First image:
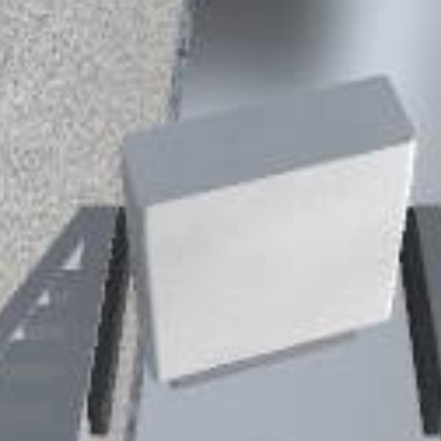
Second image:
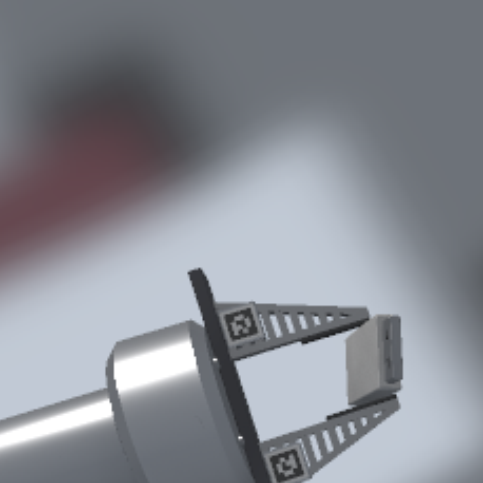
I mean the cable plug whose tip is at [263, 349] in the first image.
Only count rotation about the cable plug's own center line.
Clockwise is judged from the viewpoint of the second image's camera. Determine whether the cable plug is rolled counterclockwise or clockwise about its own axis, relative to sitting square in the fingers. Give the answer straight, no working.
clockwise
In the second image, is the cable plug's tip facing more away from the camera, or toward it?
toward
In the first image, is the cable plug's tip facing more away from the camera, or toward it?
away
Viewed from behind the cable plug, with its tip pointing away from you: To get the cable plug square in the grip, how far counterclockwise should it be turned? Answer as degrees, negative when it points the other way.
-17
